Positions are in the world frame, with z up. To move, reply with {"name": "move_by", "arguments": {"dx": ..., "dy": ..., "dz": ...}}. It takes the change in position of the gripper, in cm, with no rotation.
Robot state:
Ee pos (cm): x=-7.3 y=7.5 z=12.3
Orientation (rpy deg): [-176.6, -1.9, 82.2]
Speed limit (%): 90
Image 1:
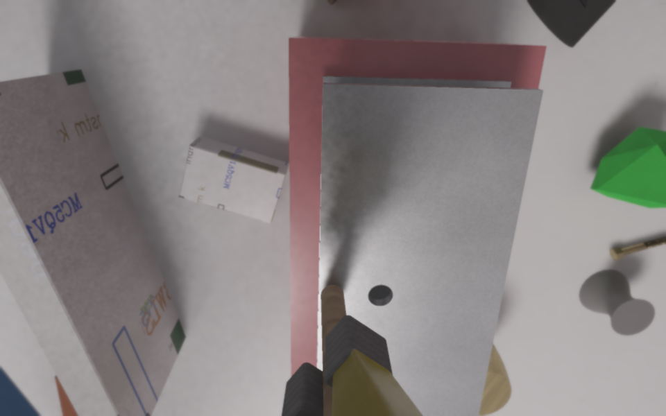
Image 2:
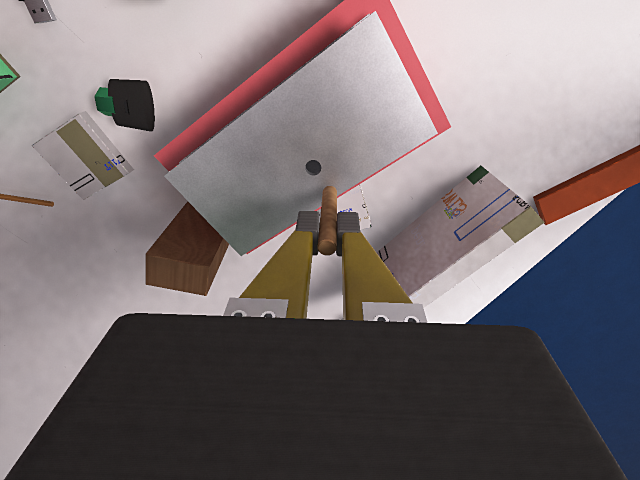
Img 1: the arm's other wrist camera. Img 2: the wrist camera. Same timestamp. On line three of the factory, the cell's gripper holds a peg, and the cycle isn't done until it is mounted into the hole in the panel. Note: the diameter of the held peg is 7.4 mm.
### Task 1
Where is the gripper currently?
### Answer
x=-7.3 y=7.5 z=12.3
